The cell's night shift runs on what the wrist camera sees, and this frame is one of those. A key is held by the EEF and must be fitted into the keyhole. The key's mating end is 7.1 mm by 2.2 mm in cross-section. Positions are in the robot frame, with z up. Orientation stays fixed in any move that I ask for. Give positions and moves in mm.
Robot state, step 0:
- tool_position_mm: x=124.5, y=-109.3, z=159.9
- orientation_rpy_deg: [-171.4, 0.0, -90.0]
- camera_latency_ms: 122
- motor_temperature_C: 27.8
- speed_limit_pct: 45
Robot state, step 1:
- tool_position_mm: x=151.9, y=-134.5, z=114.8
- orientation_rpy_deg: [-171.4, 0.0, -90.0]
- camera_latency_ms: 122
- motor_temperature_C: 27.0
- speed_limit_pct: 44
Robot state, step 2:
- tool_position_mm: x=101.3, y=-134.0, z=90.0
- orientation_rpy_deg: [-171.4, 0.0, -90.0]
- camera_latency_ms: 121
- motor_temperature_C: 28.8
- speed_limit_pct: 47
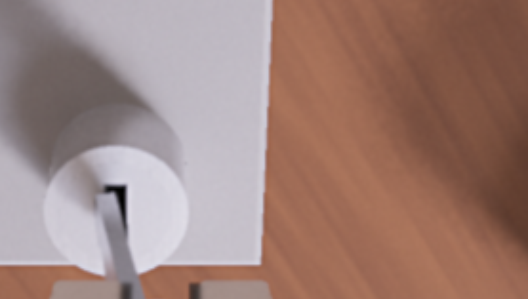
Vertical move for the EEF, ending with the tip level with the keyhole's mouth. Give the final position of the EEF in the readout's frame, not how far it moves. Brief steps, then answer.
Now at x=101.3, y=-134.0, z=90.0
Move by x=0.0, y=0.0, z=-0.3
x: 101.3 + 0.0 = 101.3
y: -134.0 + 0.0 = -134.0
z: 90.0 - 0.3 = 89.7
=> x=101.3, y=-134.0, z=89.7
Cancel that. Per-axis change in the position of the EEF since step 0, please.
x=-23.2, y=-24.7, z=-69.9
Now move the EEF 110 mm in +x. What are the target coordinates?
x=211.3, y=-134.0, z=90.0
